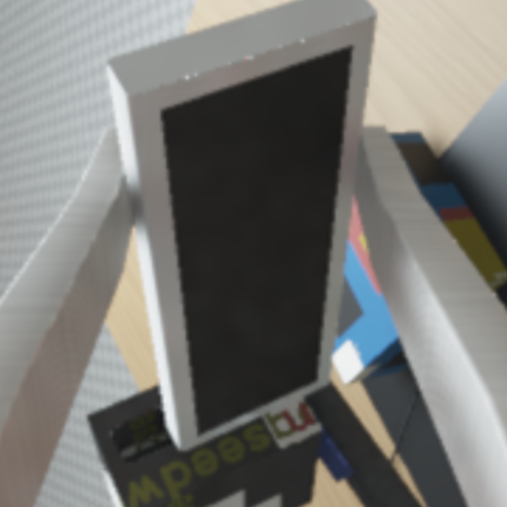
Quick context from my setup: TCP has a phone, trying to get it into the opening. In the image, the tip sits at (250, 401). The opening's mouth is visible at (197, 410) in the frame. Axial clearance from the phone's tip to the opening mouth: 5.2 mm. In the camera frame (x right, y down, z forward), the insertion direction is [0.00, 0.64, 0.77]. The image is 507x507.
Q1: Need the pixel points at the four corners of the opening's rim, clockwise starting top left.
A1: (110, 429), (263, 360), (282, 392), (125, 464)
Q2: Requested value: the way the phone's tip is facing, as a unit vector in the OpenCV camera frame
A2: [0.00, 0.64, 0.77]
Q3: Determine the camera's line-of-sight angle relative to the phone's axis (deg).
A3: 28
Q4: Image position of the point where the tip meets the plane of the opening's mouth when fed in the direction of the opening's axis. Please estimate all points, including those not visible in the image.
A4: (250, 409)
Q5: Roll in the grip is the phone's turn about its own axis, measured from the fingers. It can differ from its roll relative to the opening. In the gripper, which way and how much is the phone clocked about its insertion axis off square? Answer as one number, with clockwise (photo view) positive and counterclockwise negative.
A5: -26°
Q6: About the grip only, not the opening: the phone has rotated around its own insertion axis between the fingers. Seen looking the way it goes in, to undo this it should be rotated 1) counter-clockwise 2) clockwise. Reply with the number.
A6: 2
